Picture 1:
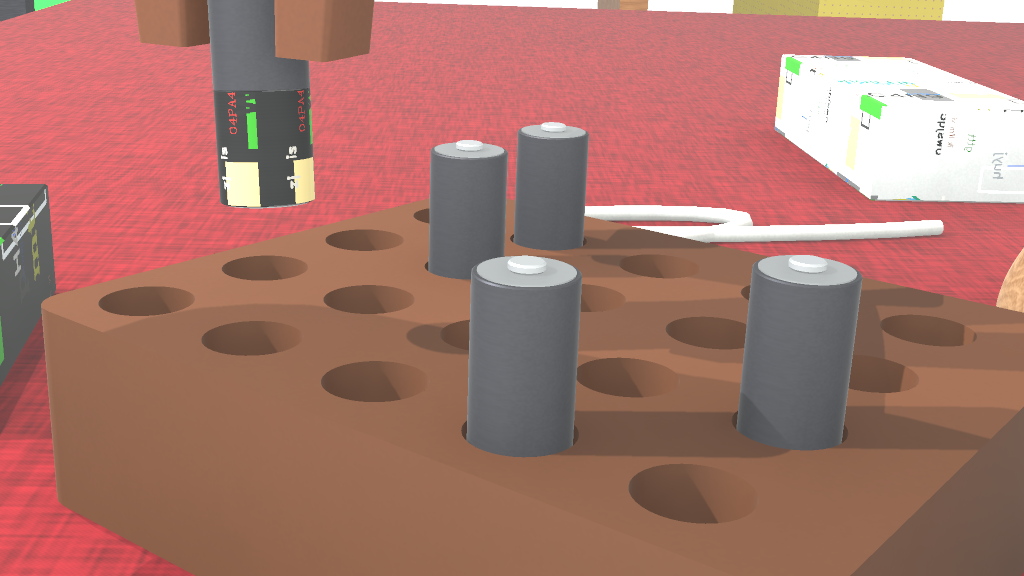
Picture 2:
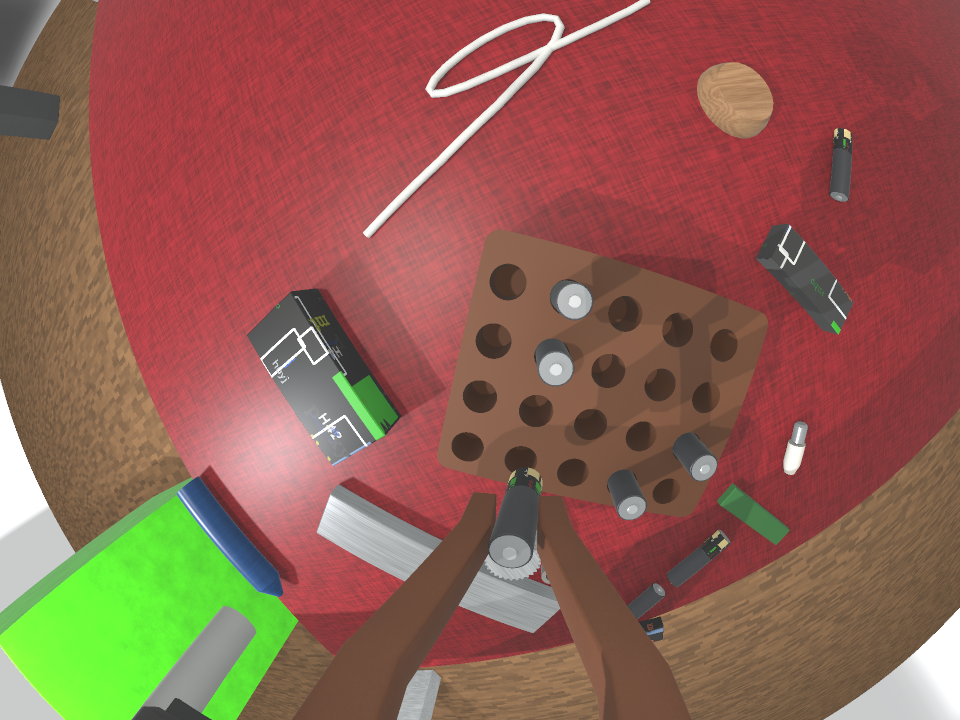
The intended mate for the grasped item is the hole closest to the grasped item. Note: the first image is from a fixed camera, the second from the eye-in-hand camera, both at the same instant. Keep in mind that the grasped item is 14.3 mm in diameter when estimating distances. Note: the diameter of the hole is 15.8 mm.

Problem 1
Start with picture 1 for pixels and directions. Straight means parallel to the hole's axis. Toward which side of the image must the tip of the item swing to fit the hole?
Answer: Left
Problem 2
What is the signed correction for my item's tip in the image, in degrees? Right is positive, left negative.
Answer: -2°
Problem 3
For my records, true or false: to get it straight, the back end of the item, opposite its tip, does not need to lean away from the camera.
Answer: True
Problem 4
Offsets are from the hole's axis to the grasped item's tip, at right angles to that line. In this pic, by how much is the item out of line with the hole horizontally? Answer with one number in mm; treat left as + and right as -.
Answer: -2.9 mm
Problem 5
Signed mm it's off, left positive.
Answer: -2.9 mm
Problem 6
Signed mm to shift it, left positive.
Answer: 2.9 mm
